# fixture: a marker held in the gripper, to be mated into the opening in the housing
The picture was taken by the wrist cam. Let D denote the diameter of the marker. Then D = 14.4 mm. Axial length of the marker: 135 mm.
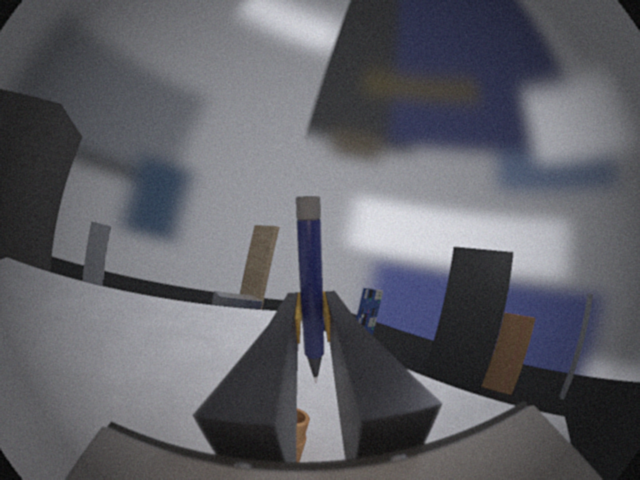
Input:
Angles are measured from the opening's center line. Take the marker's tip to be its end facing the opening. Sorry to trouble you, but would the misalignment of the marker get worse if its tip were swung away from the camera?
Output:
Yes
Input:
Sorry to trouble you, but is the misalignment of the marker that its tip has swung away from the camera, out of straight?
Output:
Yes
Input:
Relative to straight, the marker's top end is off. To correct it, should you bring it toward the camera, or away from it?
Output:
away
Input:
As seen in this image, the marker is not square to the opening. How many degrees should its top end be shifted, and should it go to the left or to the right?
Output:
12 degrees, to the right
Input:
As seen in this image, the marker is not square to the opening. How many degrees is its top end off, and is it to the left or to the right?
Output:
12 degrees, to the left
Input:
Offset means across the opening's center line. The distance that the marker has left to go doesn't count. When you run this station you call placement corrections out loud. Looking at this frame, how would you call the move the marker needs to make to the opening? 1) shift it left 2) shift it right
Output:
1
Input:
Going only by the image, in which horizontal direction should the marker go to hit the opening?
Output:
Leftward
